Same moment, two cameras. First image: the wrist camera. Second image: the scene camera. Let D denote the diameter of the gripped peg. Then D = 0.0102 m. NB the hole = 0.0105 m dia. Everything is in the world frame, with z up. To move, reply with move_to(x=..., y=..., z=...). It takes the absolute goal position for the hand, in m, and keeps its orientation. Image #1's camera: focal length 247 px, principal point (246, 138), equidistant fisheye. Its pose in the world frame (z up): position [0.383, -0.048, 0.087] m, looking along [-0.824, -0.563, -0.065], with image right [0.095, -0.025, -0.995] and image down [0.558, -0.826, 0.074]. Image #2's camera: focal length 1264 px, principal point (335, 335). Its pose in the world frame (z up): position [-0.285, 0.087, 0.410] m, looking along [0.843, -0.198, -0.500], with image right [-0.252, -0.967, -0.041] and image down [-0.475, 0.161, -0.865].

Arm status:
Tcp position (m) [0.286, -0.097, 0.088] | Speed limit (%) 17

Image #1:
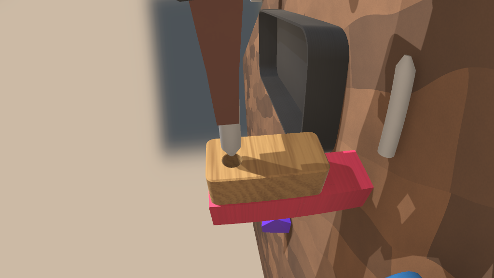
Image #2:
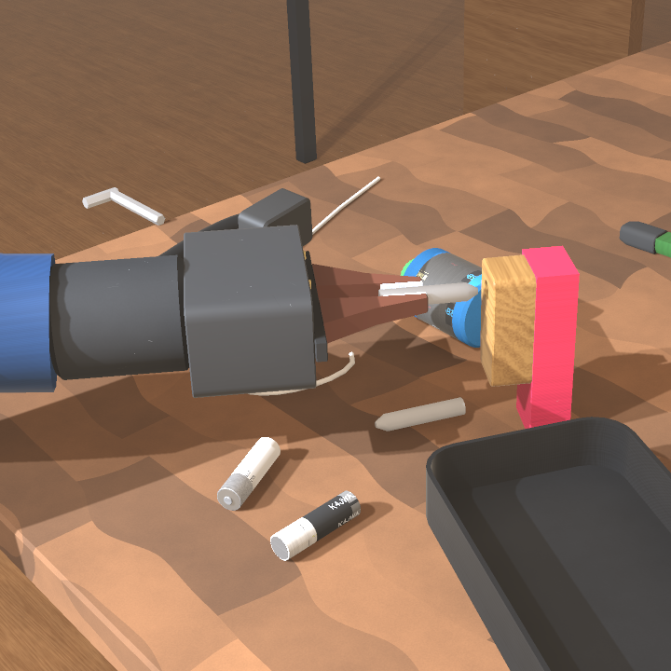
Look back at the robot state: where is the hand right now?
[0.286, -0.097, 0.088]

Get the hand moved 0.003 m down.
move_to(x=0.286, y=-0.097, z=0.085)

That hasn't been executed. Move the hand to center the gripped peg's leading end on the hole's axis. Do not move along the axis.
move_to(x=0.286, y=-0.097, z=0.088)
